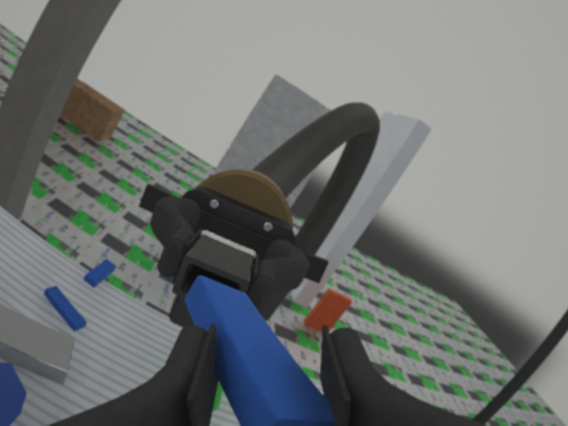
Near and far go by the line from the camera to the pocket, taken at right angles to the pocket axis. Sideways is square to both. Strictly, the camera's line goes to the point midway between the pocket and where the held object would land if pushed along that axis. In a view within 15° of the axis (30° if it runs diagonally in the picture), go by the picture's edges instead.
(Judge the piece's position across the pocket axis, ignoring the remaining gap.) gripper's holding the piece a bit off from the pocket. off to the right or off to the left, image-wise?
to the right
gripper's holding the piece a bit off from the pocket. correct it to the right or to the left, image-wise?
to the left
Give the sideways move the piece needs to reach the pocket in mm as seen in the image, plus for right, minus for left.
-3.2 mm
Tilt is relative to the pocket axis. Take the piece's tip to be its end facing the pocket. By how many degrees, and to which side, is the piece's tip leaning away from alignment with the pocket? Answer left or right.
24 degrees, left
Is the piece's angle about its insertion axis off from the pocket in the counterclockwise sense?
No.
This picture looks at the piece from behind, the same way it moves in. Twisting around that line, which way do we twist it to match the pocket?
Counterclockwise.
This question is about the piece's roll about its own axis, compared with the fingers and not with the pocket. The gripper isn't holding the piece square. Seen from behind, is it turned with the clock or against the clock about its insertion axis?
It's turned with the clock.
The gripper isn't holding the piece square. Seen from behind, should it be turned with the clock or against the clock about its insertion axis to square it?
It should be turned against the clock.
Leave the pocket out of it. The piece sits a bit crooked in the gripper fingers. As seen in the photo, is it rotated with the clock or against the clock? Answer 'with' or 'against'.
with
